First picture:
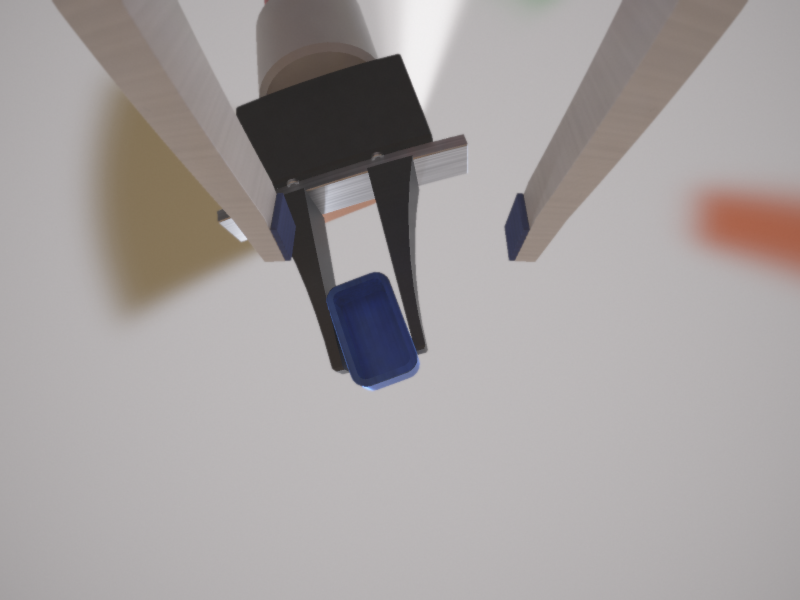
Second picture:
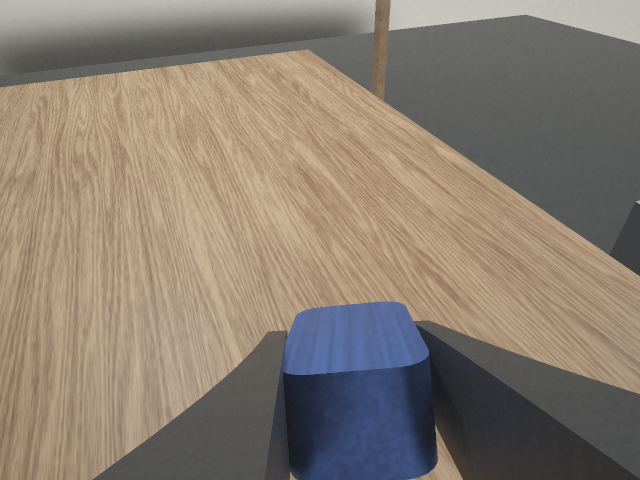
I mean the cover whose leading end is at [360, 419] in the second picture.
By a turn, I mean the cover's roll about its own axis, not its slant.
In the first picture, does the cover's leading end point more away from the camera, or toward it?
toward
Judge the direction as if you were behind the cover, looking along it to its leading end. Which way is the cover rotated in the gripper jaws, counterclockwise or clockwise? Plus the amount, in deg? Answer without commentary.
6° clockwise
